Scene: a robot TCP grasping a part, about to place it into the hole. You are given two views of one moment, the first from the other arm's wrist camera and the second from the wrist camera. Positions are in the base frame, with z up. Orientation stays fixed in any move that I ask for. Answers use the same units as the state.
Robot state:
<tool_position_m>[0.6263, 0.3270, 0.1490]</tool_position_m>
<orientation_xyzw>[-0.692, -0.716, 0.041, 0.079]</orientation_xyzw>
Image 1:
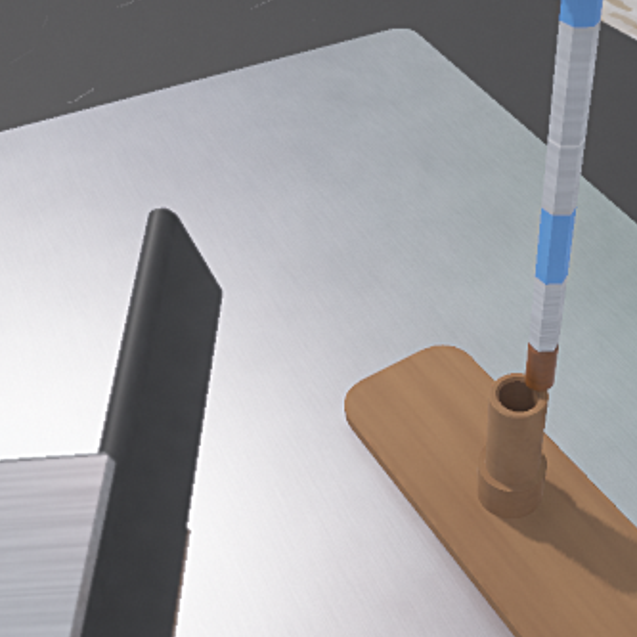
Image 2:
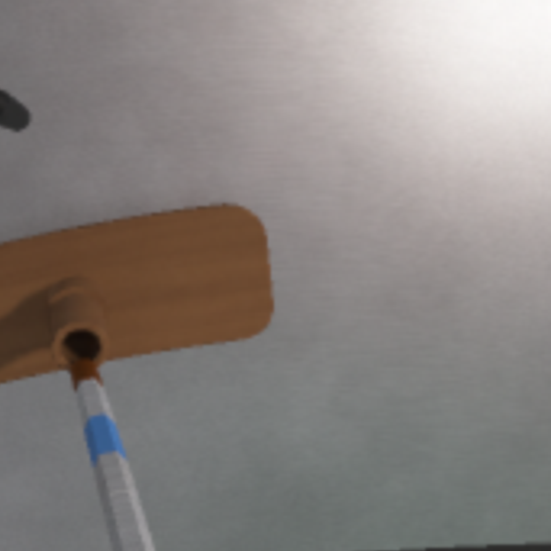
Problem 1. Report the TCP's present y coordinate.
0.3270 m
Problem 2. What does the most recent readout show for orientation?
[-0.692, -0.716, 0.041, 0.079]
